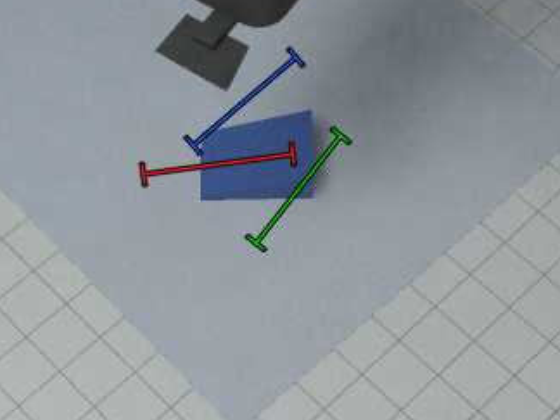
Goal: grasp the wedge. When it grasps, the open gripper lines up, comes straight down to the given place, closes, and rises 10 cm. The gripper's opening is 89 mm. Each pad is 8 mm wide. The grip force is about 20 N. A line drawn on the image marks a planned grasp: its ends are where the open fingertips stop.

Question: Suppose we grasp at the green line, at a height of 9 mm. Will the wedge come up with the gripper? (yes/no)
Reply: no
